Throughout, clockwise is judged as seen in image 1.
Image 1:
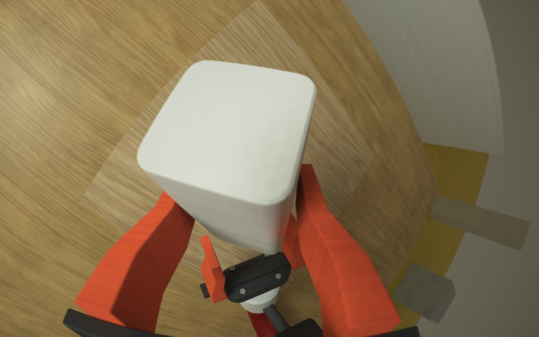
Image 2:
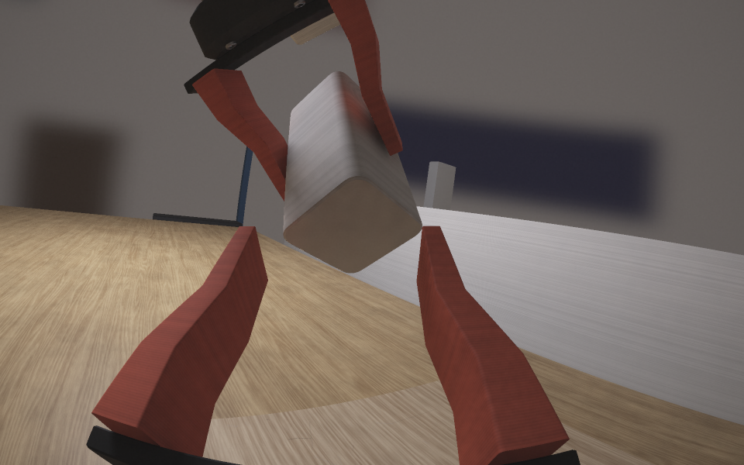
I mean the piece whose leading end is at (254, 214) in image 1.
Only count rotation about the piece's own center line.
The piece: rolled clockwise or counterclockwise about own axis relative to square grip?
clockwise
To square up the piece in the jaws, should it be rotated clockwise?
no
